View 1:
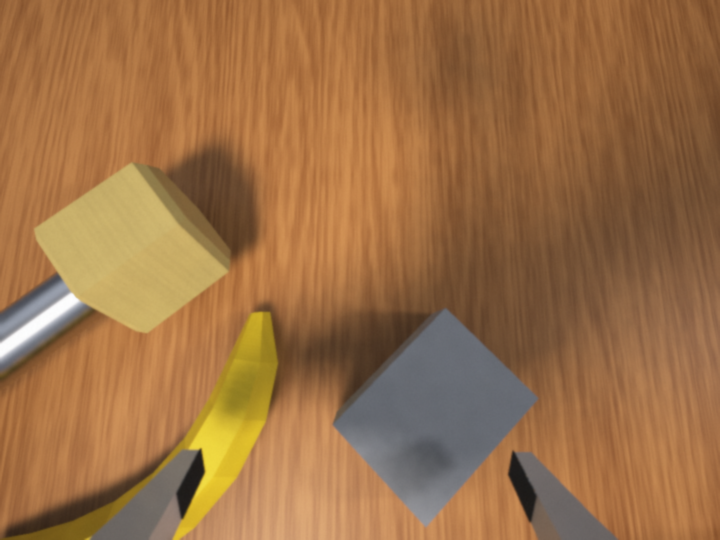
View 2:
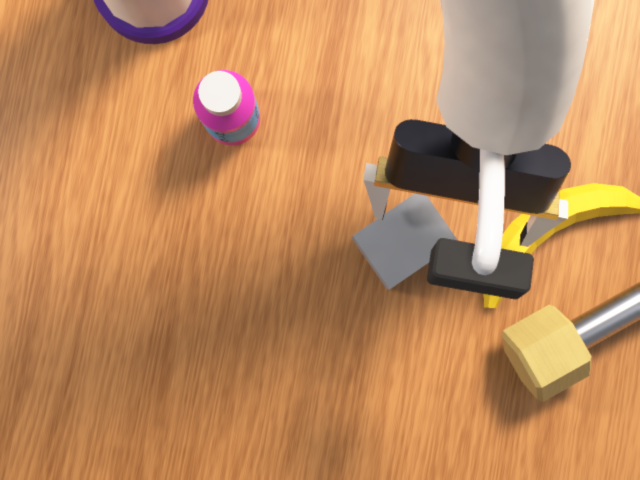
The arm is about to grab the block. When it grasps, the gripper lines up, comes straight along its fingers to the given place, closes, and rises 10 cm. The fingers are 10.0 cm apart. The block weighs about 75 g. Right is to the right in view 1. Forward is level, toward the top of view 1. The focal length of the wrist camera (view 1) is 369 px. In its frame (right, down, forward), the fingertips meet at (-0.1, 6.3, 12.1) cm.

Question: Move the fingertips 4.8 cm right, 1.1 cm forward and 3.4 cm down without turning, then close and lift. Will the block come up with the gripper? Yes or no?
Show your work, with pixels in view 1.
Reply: Open fingertips: (353, 406) and (588, 408)
Their height above the table: 1.0 cm
Way in: a finger hits the block at (351, 445).
Answer: No
